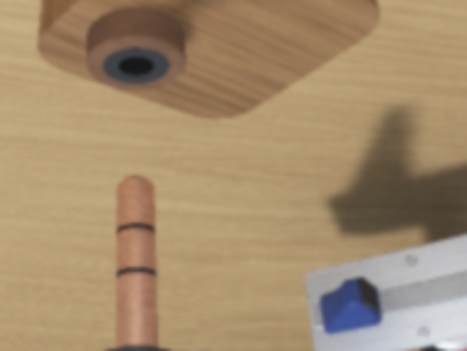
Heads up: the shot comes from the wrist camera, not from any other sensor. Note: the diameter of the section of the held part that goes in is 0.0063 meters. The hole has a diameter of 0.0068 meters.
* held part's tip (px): (135, 181)
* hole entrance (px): (136, 66)
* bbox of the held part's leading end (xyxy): [122, 175, 148, 187]
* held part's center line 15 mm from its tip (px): (136, 264)
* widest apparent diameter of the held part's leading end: 26 px
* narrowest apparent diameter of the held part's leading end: 12 px
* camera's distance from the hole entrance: 14.1 cm
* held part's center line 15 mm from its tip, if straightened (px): (136, 266)
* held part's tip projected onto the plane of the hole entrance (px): (134, 57)
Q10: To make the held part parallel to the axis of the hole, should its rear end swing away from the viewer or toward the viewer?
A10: away
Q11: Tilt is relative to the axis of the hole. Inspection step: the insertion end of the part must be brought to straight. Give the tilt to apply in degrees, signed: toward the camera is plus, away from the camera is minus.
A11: 3°
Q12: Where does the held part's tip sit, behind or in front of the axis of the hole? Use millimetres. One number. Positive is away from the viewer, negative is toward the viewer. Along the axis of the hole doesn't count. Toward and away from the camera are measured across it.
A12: -3.0
